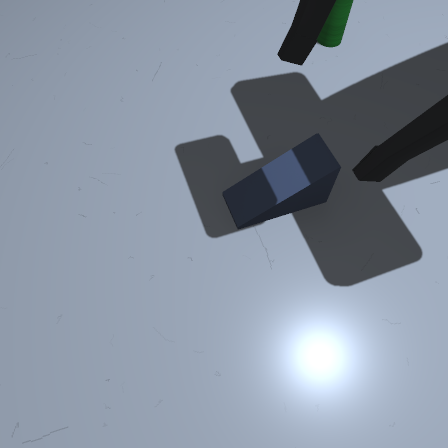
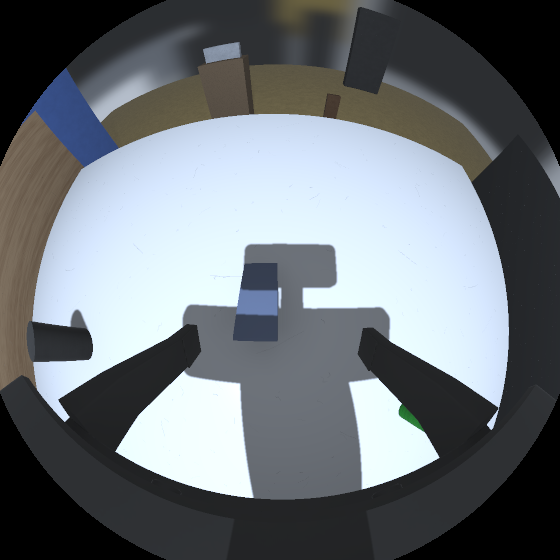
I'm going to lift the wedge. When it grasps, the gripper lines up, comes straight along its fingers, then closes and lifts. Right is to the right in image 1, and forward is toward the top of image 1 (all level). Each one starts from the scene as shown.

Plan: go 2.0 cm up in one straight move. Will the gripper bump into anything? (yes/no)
no

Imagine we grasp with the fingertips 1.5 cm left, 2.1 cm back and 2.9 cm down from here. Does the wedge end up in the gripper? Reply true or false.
true

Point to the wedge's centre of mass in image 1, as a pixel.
[289, 183]
